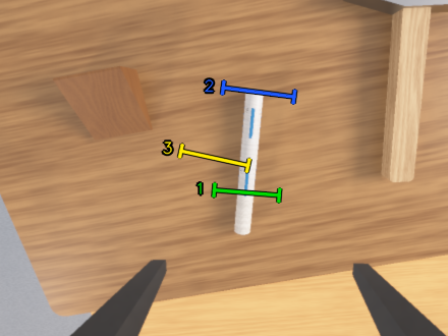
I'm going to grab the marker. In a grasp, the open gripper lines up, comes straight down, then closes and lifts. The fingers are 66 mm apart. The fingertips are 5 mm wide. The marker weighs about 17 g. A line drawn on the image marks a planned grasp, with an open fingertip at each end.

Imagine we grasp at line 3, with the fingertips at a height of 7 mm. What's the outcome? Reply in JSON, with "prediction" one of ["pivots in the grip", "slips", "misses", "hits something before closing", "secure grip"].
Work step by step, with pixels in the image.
Open fingertips: [181, 150] and [248, 165]
Way in: a finger hits the marker at [247, 169].
Answer: {"prediction": "hits something before closing"}
